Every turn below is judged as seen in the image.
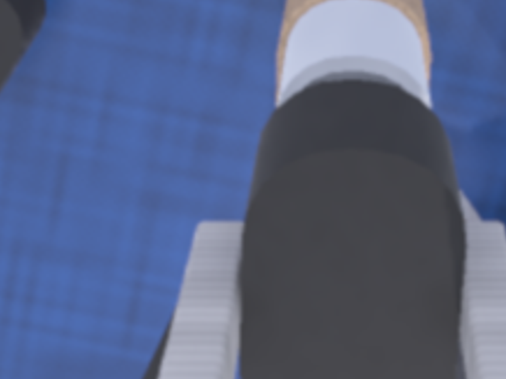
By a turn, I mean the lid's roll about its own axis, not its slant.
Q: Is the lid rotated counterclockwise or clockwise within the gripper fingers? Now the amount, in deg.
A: 3° clockwise
